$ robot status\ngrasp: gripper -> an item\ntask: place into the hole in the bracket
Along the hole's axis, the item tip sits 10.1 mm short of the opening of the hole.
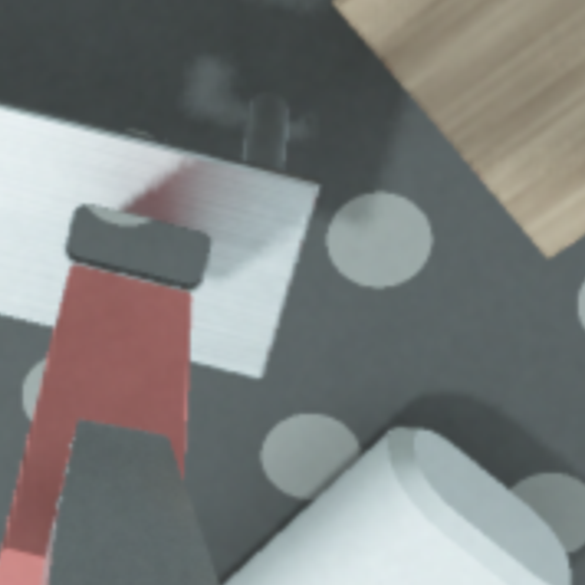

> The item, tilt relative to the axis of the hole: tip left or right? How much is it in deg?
left, 1 degree
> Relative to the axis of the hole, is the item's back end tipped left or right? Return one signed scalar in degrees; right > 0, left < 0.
+1
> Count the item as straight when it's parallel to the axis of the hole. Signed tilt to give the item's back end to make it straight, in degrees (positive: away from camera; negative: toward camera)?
+10°
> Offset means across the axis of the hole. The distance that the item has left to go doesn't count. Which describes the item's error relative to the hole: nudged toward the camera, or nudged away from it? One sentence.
It's nudged away from the camera.
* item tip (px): (126, 302)
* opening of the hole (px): (138, 248)
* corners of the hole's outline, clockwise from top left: (77, 202), (214, 236), (198, 293), (62, 260)
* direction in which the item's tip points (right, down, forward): [0.05, -0.33, 0.94]
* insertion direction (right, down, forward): [0.10, -0.48, 0.87]
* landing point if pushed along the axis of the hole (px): (134, 261)
